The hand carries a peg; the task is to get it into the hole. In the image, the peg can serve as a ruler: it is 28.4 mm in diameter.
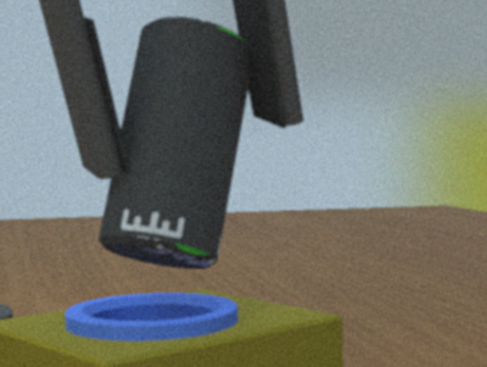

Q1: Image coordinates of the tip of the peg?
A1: (157, 256)

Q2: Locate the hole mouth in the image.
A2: (153, 307)

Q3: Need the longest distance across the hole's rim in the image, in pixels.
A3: 125 px

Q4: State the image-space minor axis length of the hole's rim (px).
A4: 22 px

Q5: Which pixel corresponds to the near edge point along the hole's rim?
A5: (153, 319)

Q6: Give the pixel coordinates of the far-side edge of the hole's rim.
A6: (152, 296)

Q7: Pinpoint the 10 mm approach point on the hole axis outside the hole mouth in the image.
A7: (151, 266)

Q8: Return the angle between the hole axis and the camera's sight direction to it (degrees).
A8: 79°

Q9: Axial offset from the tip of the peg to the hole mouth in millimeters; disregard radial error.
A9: 13 mm

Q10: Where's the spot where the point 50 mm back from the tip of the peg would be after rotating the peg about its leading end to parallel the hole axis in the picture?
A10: (150, 41)

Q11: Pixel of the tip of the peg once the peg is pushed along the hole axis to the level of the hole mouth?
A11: (159, 311)

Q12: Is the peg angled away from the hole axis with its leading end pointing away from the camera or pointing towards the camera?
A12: towards

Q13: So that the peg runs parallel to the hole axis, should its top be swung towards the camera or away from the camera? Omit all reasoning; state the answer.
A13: towards

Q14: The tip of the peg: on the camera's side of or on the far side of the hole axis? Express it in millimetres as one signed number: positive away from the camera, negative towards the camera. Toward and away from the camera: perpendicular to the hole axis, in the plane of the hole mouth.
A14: -6

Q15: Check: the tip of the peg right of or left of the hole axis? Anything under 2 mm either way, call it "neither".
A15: neither

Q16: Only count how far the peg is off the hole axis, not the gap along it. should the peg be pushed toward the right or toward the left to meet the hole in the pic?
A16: toward the left
